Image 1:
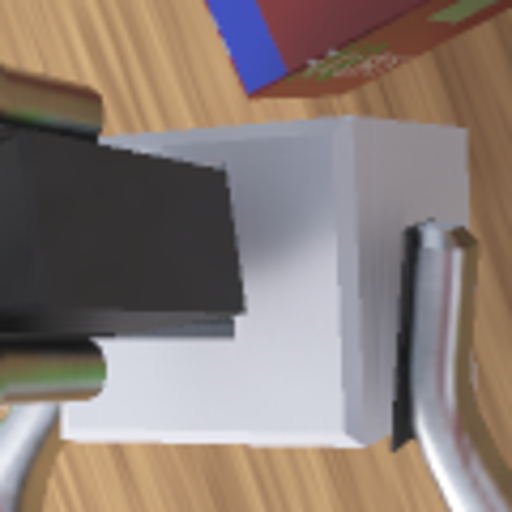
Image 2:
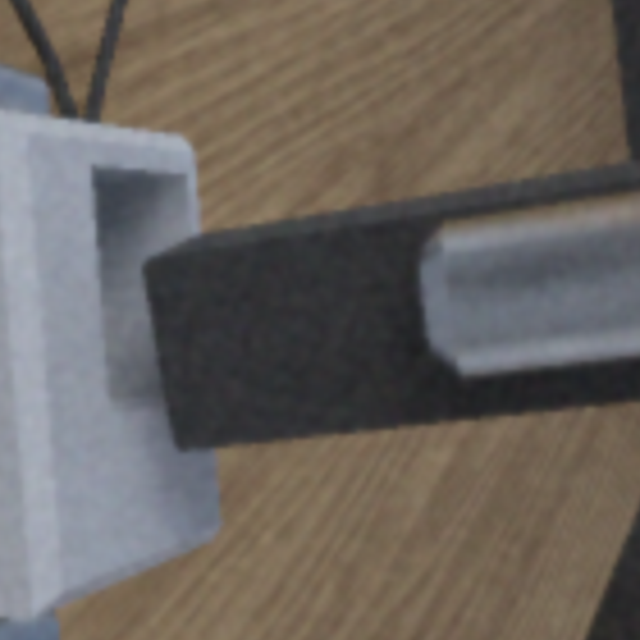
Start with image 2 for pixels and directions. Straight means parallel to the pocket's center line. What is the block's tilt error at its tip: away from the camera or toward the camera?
The tip is off by 5° toward the camera.
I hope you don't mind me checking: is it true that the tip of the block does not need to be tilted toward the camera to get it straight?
Yes
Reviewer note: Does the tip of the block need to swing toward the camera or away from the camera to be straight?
The tip needs to swing 5° away from the camera.
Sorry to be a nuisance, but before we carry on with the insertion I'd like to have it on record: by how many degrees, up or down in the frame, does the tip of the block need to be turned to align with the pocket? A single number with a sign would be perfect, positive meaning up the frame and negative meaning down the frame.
+4°
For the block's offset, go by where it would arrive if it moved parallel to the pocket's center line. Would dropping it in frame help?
No
